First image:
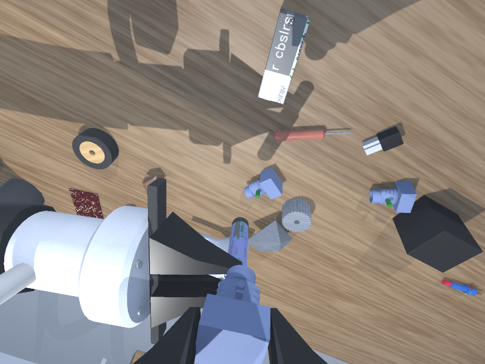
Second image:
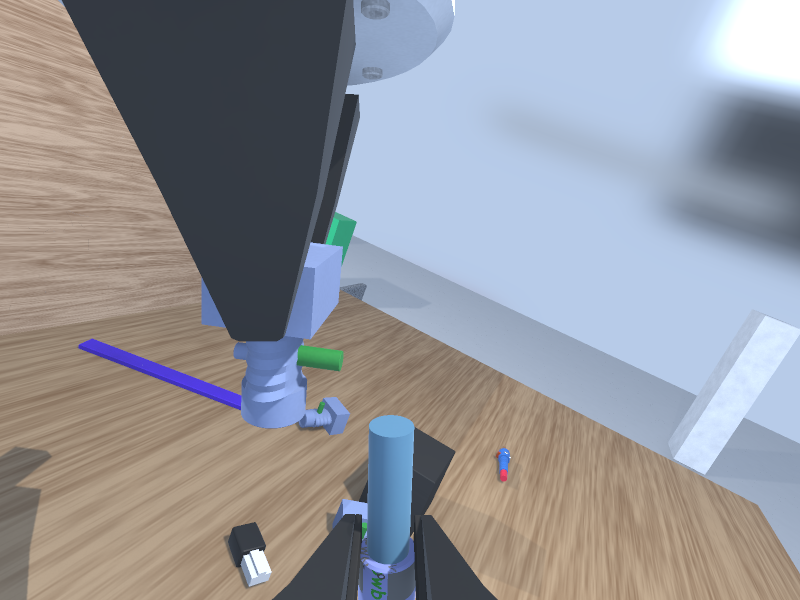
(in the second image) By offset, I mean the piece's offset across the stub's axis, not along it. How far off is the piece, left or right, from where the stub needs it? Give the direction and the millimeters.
28 mm left
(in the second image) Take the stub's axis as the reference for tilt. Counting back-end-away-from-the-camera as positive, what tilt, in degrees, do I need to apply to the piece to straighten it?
4 degrees
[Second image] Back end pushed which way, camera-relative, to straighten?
Away from the camera.
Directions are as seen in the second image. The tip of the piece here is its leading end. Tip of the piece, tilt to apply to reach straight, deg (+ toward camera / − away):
4°
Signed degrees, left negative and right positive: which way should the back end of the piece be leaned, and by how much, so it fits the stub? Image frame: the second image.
-4°
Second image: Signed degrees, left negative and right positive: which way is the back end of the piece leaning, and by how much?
+4°
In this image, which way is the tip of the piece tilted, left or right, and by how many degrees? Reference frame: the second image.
Left, 4 degrees
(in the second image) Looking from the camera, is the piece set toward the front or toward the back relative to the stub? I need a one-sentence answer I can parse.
It is set toward the back.
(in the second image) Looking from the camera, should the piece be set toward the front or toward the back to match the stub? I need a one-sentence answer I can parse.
It should be set toward the front.
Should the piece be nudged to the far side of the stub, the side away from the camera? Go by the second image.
No
